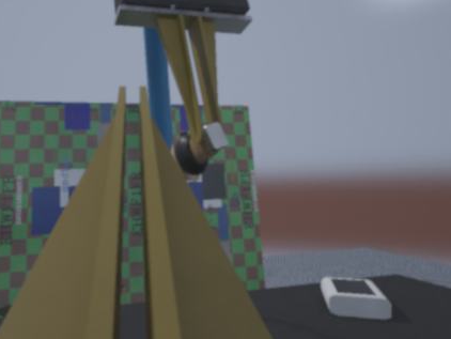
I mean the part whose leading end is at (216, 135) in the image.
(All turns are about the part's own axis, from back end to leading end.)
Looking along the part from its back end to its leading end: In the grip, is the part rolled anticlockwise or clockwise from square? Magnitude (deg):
clockwise, 15.8°
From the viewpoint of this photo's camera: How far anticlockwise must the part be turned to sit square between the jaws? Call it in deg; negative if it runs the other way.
-15.8
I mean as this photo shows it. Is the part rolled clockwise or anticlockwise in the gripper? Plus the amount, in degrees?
anticlockwise, 15.8°
